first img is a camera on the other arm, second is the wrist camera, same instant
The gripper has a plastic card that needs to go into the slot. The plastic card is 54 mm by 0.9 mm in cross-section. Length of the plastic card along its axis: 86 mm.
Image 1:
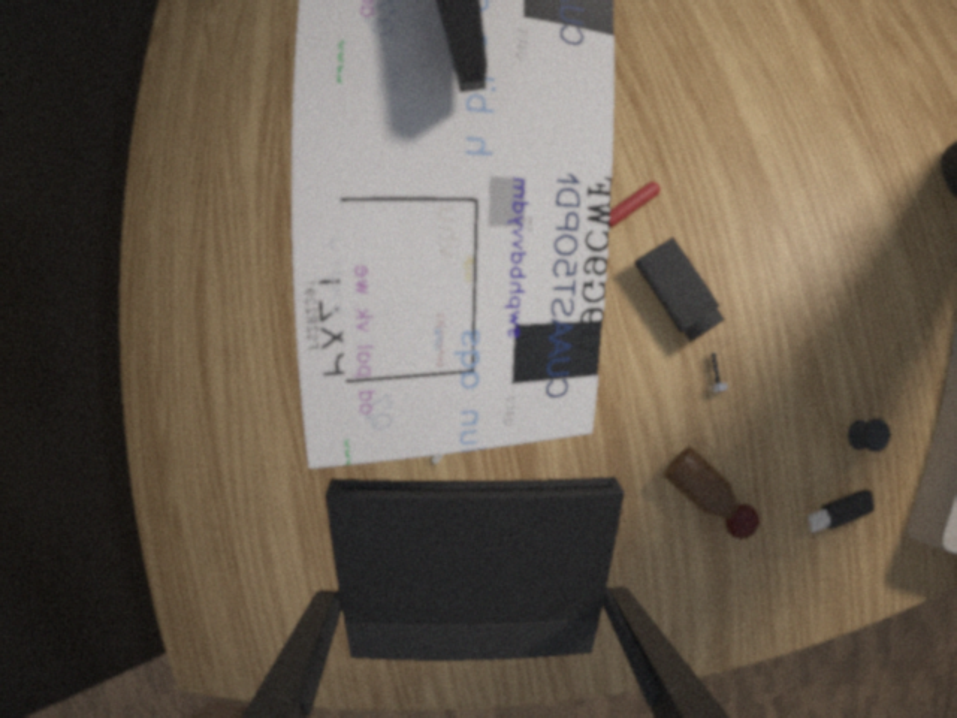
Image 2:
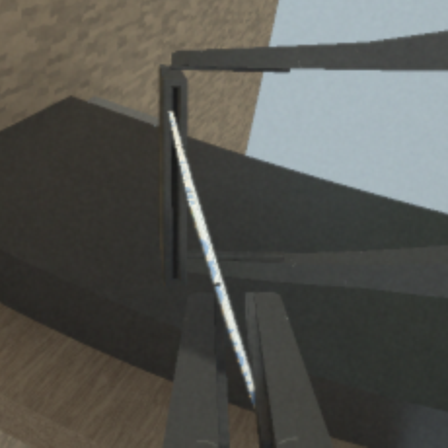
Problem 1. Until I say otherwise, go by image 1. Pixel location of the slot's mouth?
[476, 487]
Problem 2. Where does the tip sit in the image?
[460, 451]
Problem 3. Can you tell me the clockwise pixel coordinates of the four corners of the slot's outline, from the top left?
[343, 483], [605, 482], [607, 486], [342, 488]
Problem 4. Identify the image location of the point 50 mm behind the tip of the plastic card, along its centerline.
[465, 161]
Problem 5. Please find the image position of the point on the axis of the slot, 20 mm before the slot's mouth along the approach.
[478, 393]
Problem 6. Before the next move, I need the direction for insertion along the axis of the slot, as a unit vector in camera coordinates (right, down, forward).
[-0.02, 0.96, 0.29]
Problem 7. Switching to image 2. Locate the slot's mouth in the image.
[175, 186]
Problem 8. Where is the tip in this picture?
[198, 209]
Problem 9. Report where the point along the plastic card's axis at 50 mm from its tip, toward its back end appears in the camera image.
[219, 282]
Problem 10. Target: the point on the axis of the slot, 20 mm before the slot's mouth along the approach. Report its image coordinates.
[179, 207]
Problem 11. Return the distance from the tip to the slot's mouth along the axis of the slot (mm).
11.1 mm
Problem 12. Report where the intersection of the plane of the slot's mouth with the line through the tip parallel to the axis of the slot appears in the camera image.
[195, 198]
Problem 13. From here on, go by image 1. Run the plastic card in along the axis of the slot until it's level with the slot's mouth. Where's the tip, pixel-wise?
[459, 503]
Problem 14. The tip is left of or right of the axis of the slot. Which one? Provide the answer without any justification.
Left
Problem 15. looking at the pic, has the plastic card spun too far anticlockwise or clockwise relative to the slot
anticlockwise
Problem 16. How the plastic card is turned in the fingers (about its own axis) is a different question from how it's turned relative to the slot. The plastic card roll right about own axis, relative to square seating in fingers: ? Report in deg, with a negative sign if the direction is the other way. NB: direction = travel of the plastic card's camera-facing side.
16
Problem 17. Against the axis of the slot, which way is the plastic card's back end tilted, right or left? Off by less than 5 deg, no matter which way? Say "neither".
neither
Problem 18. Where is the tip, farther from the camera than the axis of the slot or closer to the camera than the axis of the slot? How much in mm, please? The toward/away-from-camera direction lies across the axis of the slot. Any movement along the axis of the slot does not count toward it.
Closer, 5.8 mm
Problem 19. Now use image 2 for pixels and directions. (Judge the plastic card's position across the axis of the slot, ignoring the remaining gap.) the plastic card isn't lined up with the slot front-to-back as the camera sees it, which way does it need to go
forward, toward the camera
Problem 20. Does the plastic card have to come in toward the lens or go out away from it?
in
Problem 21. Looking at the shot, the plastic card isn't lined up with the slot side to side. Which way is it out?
Right
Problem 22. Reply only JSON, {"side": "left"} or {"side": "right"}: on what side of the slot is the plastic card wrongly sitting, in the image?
{"side": "right"}
